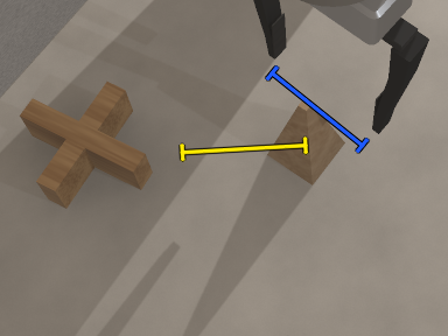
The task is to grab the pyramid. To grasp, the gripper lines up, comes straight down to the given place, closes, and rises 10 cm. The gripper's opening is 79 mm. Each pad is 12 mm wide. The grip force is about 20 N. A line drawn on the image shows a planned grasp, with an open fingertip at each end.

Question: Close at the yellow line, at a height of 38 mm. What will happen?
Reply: A finger hits the pyramid on the way in.
